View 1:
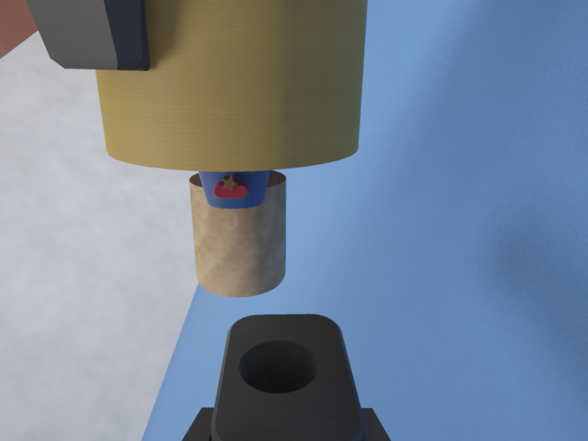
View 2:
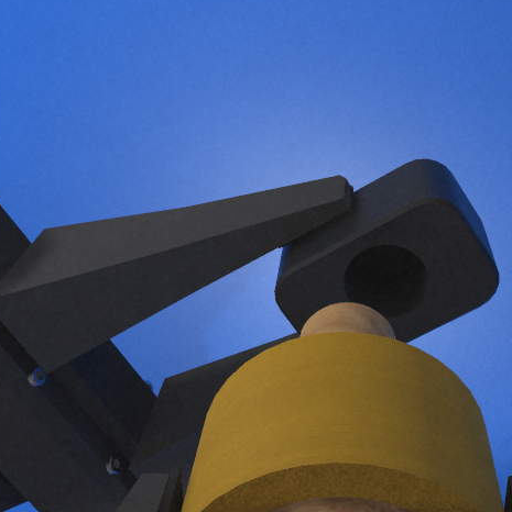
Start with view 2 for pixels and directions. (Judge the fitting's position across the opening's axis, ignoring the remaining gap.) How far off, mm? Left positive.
8.5 mm
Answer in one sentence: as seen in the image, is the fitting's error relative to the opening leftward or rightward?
Its error is leftward.
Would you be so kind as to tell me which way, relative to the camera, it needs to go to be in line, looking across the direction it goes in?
Away from the camera
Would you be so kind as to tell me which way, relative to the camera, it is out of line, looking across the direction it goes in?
Toward the camera
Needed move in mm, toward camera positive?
-4.3 mm
